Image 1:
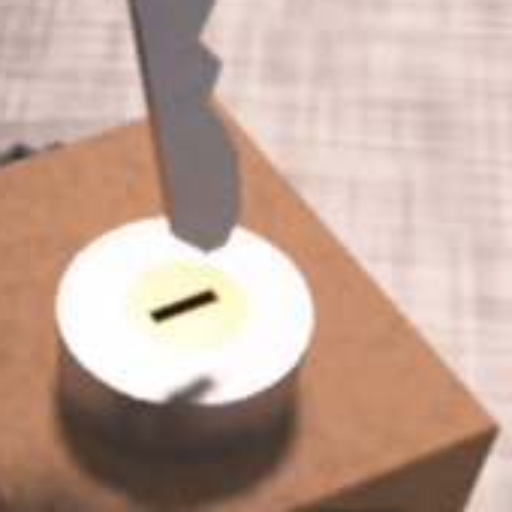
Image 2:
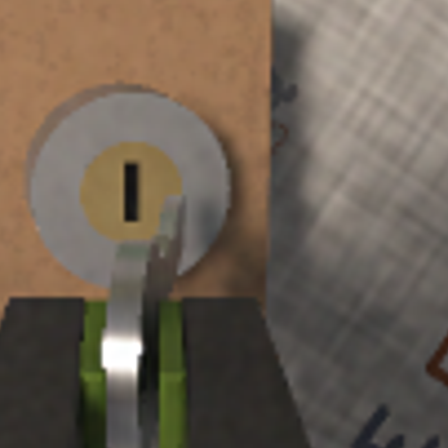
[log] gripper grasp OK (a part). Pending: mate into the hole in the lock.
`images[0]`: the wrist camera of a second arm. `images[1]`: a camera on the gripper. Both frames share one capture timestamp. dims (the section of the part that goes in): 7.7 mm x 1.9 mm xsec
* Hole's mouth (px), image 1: [183, 306]
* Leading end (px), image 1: [212, 247]
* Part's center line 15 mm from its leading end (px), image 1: [190, 111]
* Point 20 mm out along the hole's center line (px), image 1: [202, 166]
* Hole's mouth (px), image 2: [131, 192]
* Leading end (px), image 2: [177, 212]
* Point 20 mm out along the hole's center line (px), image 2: [161, 227]
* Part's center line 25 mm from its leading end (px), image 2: [155, 285]
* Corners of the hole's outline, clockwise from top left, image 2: [123, 162], [140, 162], [140, 222], [123, 222]
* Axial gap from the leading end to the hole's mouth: 12 mm
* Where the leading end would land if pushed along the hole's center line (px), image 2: [158, 192]
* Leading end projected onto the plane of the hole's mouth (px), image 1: [199, 329]
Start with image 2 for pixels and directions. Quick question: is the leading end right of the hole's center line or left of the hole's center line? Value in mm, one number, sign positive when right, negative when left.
4
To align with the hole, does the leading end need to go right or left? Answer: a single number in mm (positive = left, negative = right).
4
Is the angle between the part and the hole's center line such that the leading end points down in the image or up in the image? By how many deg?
5° up
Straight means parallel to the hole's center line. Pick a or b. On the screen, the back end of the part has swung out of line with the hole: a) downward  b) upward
a
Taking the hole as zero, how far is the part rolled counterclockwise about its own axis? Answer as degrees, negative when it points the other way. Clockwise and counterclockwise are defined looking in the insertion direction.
1
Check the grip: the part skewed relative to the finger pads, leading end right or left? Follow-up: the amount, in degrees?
7° right
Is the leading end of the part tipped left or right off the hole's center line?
Right
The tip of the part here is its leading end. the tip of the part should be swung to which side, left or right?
left
